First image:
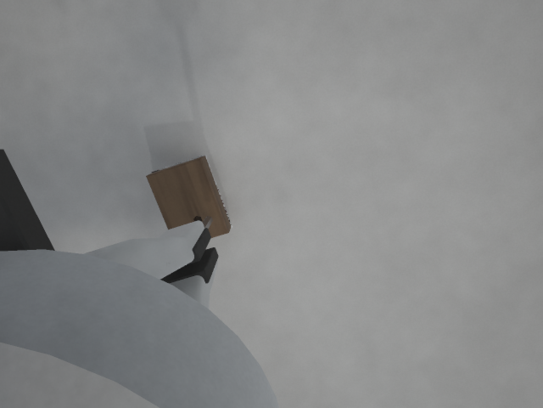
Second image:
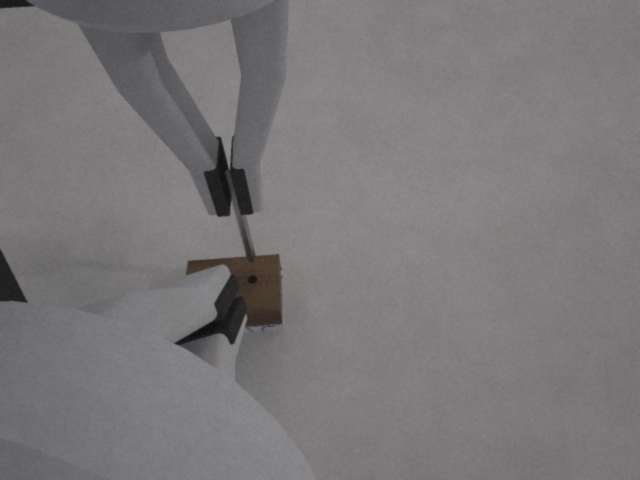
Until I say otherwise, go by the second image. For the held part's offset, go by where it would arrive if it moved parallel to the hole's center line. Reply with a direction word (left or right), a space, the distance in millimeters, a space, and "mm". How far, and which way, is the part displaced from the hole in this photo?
right 2.3 mm
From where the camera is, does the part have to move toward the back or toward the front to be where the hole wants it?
front
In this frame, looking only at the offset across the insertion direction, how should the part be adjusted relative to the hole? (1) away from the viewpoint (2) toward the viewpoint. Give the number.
2
